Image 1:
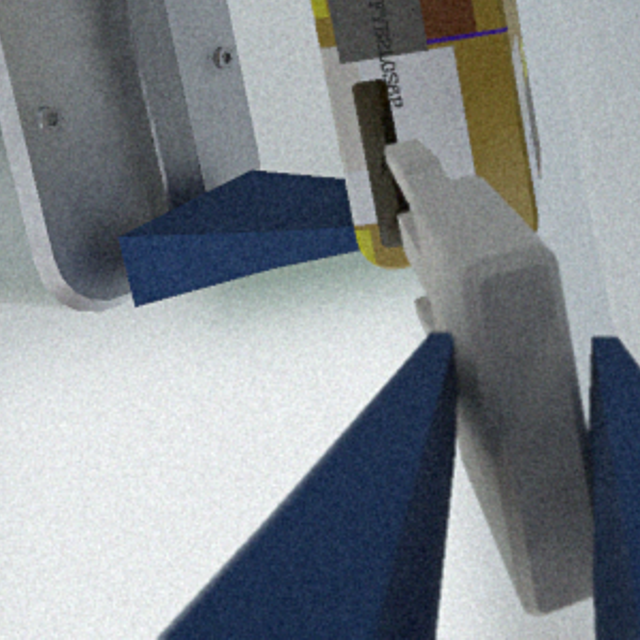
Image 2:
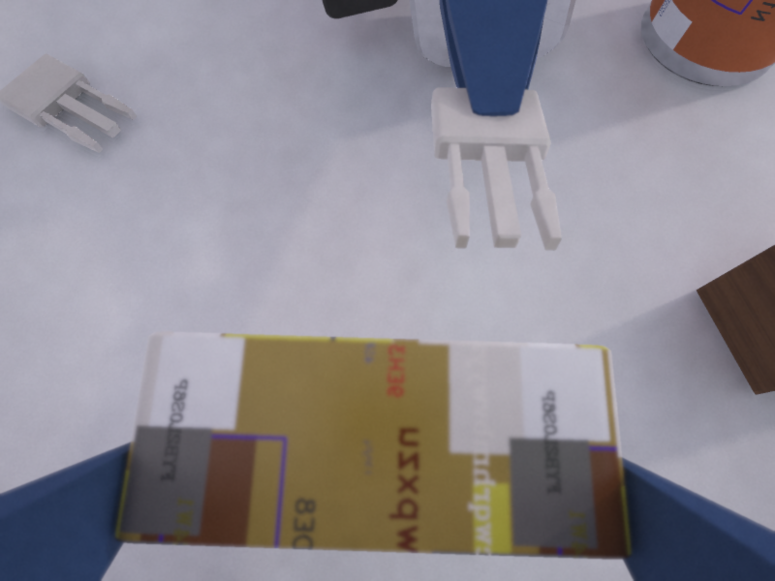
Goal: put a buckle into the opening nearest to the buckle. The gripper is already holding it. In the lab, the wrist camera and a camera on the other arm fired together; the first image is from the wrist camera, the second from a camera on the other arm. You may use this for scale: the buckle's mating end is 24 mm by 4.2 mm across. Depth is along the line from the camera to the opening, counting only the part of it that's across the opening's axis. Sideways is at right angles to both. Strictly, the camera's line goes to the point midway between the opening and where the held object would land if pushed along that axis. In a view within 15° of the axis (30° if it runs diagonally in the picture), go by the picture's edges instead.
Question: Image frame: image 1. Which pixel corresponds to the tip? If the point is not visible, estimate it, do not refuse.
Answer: (417, 228)
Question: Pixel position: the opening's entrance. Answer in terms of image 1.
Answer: (384, 164)
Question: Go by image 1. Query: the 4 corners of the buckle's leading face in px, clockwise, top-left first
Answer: (383, 146), (418, 137), (450, 307), (417, 317)
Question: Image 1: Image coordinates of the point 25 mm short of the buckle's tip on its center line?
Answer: (464, 307)
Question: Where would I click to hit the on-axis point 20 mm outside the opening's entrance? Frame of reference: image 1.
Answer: (357, 215)
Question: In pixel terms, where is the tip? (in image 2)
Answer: (507, 243)
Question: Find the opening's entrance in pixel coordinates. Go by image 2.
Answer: (515, 347)
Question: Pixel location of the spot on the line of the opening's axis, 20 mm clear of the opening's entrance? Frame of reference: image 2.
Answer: (511, 243)
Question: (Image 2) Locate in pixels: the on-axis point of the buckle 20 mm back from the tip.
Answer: (496, 176)
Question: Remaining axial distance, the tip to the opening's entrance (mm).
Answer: 23.3 mm
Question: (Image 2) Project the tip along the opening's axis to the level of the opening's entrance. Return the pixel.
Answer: (512, 353)
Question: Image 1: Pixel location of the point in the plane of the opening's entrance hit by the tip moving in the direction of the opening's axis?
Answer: (439, 167)
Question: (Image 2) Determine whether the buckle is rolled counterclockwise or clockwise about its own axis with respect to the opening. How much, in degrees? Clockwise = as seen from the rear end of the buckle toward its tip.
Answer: 0 degrees
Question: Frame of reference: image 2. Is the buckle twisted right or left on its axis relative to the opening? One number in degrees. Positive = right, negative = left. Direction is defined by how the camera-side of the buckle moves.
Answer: 0
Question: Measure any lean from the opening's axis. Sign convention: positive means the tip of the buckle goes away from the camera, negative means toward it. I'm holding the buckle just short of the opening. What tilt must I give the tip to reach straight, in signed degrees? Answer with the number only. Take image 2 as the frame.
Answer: 17
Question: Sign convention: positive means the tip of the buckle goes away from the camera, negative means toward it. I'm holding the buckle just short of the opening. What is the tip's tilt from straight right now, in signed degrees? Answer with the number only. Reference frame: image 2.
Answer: -17
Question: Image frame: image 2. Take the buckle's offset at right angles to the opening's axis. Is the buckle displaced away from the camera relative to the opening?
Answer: Yes
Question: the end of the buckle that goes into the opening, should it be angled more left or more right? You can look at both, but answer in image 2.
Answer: left
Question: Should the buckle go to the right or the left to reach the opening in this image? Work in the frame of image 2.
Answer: The right
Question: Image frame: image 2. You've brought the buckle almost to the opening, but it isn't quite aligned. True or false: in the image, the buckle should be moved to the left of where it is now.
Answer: False
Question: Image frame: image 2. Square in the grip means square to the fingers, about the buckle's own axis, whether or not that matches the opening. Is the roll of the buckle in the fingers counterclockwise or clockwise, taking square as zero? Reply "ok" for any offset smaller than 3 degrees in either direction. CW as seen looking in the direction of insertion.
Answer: counterclockwise
